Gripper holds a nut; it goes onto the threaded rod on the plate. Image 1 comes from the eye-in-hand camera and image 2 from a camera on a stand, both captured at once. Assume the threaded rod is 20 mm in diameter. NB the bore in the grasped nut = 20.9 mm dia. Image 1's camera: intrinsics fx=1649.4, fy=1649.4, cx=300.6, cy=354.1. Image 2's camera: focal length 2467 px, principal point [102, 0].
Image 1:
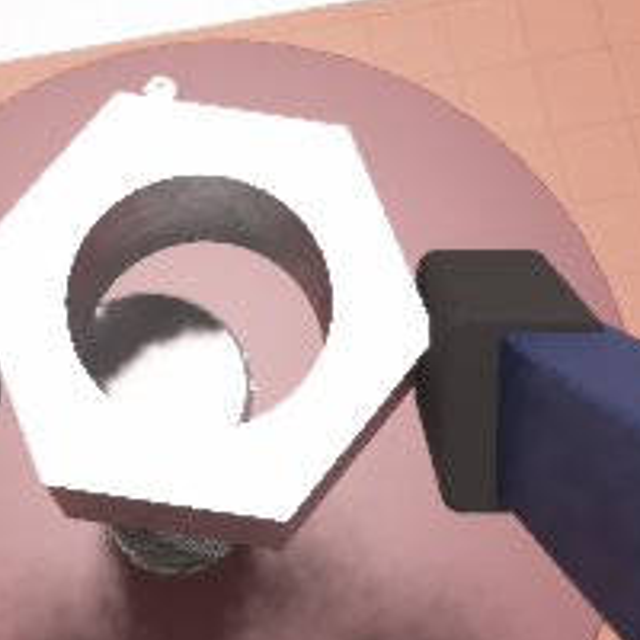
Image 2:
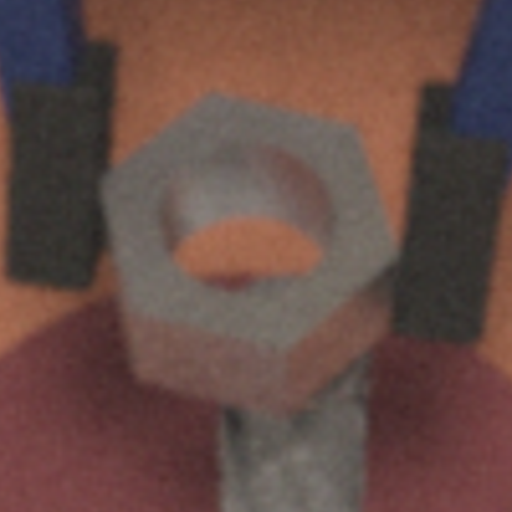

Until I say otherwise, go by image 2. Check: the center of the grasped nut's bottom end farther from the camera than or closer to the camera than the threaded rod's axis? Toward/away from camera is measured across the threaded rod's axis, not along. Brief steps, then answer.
Image 2: lower end at [248, 288], threaded rod at [293, 337]
Image 1: lower end at [204, 354], threaded rod at [148, 386]
Let g be the gap along the axis, d the offset away from image 2's camera, and s the offset to the right in image 2
s ≈ -5.5 mm
In image 2 it looks 5.8 mm out along the axis: 0.48 g + 0.88 d + 0.02 s = 5.8
In image 1 it looks 1.5 mm out along the axis: 0.24 g - 0.96 d + 0.11 s = 1.5
Solving: g = 11.2 mm, d = 0.6 mm
=> Farther
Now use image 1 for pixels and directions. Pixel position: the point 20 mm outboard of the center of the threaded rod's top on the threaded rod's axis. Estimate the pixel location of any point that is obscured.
[134, 328]
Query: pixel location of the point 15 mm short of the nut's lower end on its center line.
[200, 307]
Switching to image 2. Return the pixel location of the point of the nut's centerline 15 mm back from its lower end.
[247, 225]
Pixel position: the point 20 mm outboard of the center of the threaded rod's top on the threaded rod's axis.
[293, 256]
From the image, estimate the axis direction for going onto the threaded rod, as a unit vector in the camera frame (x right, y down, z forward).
[0.06, 0.59, 0.80]
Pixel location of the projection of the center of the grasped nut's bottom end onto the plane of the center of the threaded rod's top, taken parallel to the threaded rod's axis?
[249, 332]
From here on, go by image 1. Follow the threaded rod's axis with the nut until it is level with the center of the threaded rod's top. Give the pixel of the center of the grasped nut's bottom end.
[207, 385]
